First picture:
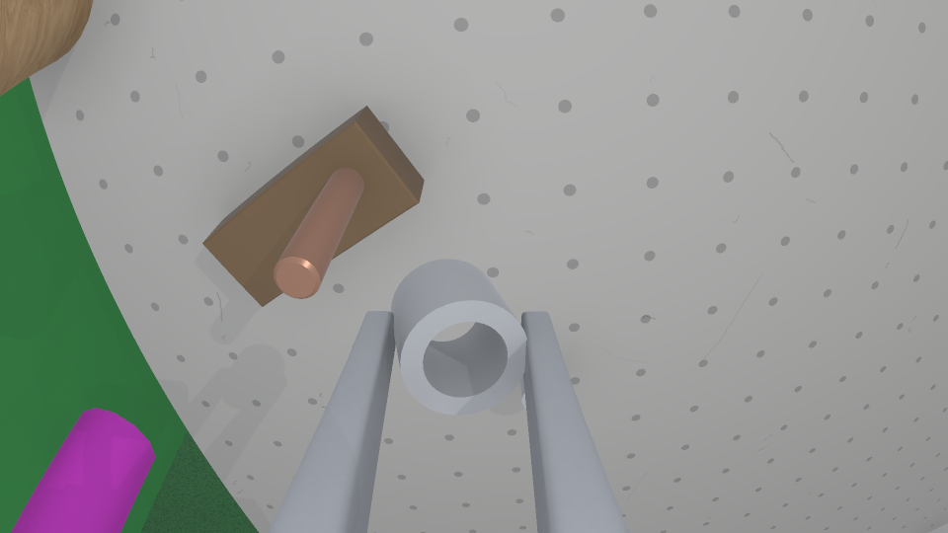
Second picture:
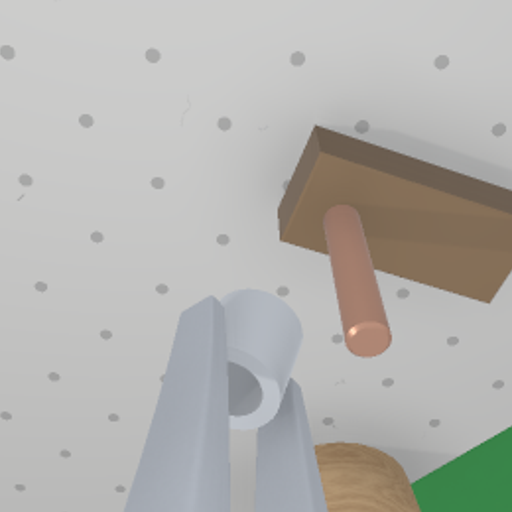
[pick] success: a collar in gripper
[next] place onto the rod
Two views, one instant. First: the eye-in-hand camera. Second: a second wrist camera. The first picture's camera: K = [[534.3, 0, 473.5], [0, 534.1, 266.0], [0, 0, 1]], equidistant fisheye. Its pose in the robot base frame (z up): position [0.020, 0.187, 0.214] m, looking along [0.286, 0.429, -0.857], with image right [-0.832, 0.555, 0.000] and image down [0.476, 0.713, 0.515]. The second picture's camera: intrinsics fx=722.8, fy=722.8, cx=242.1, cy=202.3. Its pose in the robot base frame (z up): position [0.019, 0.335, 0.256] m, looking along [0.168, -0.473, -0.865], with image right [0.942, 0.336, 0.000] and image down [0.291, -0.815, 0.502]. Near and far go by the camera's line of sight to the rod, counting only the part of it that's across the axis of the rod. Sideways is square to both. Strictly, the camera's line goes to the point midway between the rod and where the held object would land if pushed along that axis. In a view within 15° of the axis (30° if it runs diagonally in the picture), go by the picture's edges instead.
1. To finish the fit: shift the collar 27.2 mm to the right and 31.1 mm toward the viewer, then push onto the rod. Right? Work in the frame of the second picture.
No. That move goes the wrong way. Swing the collar's back end 16° to the right and 6° away from the viewer, pivoting on its leading end. Move the collar 27.2 mm to the right and 31.1 mm away from the viewer. Then slide it straight on.
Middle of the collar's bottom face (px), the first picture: [444, 309]
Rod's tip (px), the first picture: [295, 280]
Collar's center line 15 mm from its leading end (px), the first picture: [458, 344]
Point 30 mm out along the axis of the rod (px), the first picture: [258, 356]
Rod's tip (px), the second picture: [369, 342]
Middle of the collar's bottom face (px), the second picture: [257, 328]
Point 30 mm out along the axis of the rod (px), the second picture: [387, 425]
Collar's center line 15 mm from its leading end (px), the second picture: [237, 369]
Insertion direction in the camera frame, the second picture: [0.00, -0.50, 0.87]
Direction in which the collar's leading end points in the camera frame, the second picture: [0.29, -0.44, 0.85]
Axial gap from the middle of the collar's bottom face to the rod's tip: 25.5 mm
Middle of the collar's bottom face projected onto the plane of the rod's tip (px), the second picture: [255, 263]
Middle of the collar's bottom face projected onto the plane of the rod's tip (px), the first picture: [449, 247]
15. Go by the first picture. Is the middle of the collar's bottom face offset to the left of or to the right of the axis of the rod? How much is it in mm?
34.0 mm right
